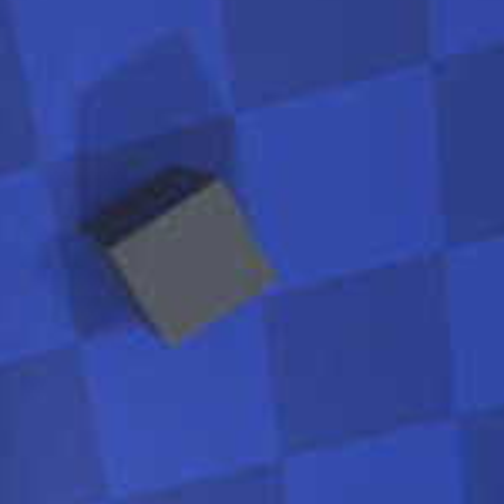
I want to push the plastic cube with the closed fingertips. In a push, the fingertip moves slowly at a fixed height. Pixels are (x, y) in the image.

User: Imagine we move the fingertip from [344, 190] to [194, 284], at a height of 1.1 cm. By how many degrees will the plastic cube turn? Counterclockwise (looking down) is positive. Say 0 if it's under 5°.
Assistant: -47
